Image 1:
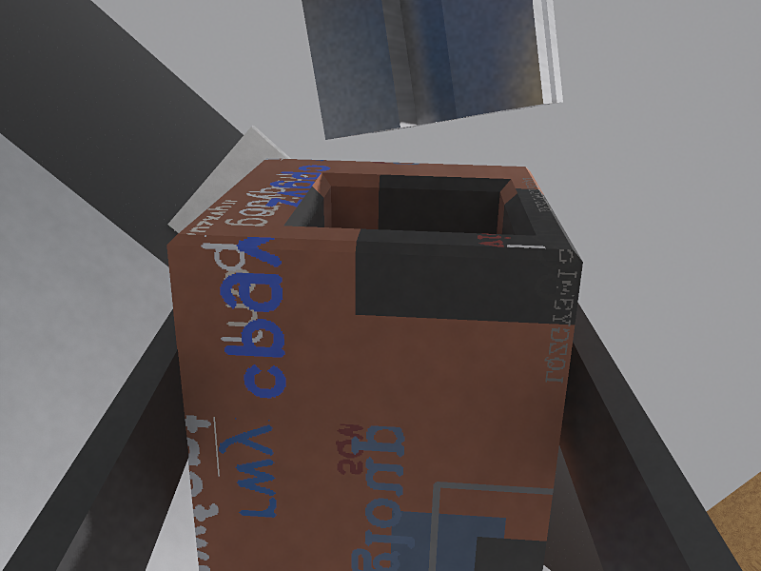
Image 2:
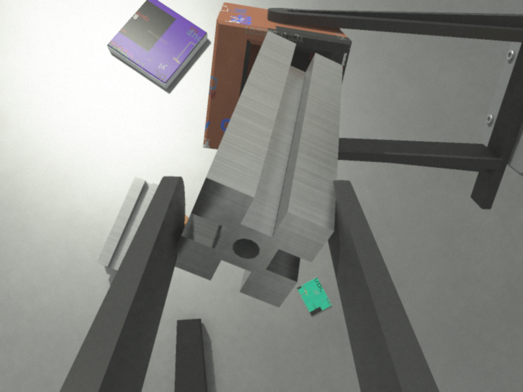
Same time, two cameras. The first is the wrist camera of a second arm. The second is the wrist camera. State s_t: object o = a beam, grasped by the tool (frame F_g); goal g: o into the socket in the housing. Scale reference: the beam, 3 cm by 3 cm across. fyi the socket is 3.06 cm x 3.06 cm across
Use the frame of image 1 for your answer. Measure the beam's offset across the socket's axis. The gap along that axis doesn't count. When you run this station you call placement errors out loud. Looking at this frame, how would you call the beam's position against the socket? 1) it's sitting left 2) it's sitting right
2
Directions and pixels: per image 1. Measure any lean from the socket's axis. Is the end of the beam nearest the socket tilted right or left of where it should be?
right
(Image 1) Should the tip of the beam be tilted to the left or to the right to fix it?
The tip should be tilted to the left.
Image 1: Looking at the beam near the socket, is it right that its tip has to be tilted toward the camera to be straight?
No
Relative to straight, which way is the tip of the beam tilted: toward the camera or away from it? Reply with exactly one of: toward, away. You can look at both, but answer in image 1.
toward
